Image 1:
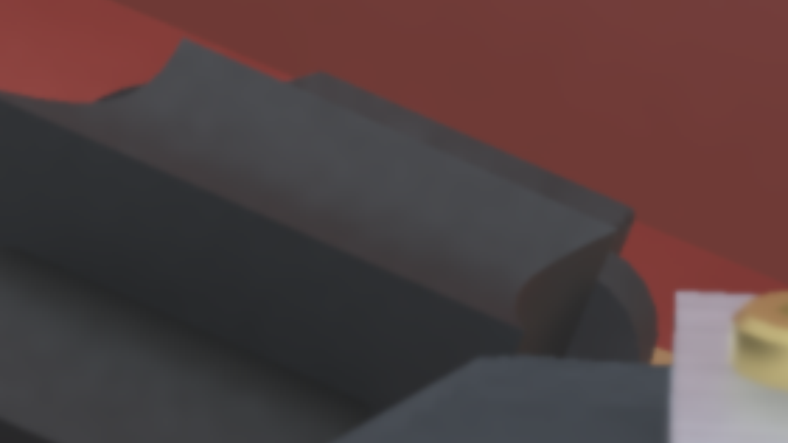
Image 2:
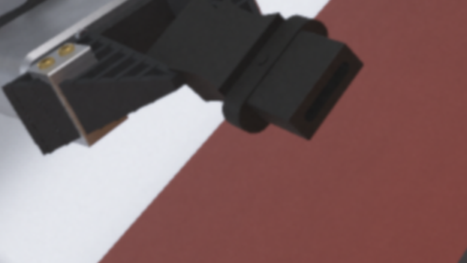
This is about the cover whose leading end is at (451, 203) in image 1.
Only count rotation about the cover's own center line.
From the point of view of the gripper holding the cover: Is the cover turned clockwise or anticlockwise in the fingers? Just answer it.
clockwise

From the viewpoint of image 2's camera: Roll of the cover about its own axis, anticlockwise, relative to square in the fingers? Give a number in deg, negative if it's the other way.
20

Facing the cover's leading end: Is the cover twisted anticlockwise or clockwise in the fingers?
anticlockwise
